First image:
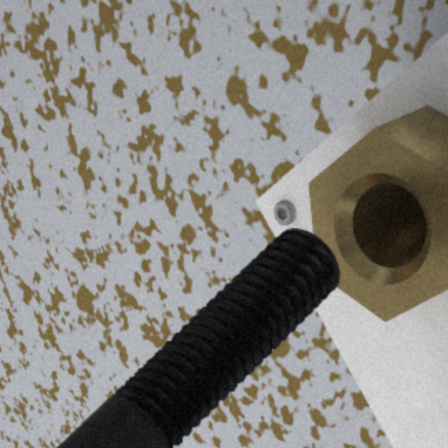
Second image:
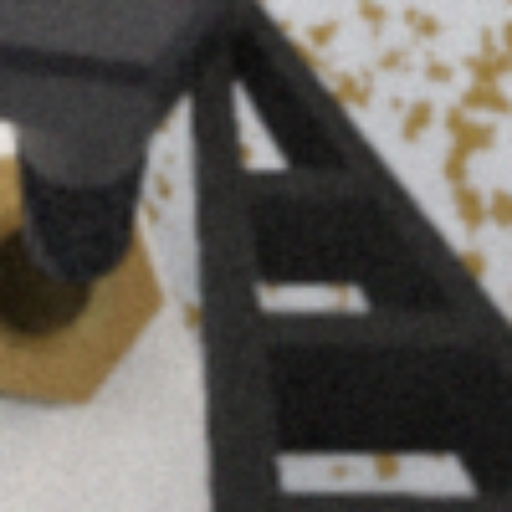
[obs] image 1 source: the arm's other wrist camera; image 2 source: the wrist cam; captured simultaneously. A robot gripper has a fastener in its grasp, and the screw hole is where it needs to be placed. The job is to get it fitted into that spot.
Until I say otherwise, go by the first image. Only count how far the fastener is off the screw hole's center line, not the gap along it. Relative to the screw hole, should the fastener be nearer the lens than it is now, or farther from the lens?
Nearer
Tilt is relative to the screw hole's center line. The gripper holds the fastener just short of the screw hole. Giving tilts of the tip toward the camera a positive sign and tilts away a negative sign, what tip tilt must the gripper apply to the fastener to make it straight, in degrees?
-11°
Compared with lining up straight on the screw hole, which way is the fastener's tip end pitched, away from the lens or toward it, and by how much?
Toward the lens, 11°
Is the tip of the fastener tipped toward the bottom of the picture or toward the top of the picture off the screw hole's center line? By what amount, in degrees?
up, 15 degrees
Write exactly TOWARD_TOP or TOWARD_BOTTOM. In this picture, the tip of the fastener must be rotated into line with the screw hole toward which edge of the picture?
TOWARD_BOTTOM
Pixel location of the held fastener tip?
[309, 259]
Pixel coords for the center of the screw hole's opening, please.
[380, 230]
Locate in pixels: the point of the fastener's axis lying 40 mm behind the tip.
[127, 437]
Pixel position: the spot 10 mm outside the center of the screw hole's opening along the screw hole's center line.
[339, 252]
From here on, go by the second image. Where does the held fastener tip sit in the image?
[79, 229]
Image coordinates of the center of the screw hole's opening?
[45, 277]
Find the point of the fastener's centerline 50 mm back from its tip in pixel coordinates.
[85, 71]
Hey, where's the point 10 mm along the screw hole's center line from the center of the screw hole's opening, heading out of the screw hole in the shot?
[71, 267]
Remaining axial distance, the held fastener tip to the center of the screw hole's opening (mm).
12.4 mm
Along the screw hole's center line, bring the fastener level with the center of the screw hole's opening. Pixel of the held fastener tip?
[46, 244]
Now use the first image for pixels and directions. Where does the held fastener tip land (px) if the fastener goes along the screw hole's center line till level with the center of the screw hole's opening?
[359, 233]
